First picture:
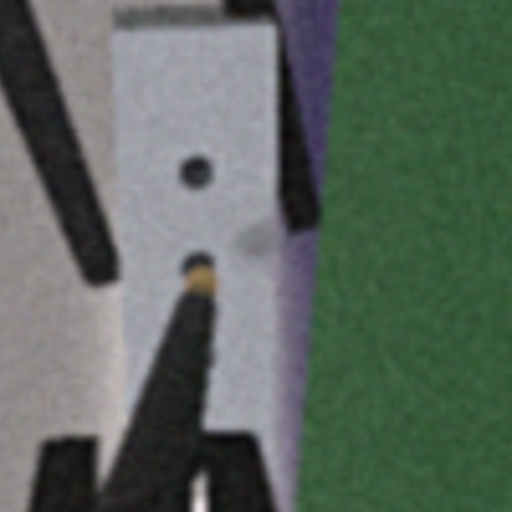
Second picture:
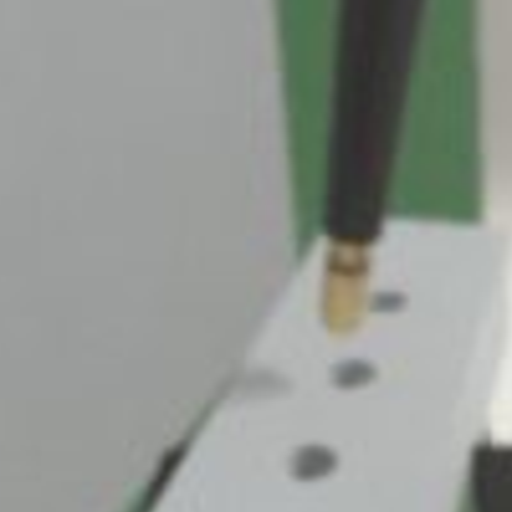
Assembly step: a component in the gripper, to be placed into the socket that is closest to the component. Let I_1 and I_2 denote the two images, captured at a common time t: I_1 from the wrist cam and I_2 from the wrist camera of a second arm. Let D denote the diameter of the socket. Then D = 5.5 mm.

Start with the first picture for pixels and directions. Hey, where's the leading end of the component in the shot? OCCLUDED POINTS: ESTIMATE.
[204, 278]

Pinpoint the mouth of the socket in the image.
[199, 268]

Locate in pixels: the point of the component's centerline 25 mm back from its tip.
[185, 351]

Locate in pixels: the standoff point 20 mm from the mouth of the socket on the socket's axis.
[206, 324]

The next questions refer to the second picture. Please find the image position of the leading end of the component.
[340, 325]

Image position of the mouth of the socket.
[349, 372]

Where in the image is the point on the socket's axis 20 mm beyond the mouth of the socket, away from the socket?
[341, 204]

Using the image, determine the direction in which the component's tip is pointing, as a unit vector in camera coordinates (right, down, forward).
[-0.10, 0.88, 0.47]

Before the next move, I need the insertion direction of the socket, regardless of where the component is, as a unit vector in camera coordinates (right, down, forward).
[0.04, 0.91, 0.42]

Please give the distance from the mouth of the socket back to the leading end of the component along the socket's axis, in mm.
6.6

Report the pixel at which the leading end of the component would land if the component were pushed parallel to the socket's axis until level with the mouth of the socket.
[342, 378]

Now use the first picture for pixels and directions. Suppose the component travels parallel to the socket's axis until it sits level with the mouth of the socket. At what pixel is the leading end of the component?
[201, 261]

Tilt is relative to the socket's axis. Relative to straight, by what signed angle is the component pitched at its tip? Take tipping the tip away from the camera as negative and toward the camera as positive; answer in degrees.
-1.8°

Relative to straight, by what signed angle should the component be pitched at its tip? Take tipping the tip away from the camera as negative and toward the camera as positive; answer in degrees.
+1.8°
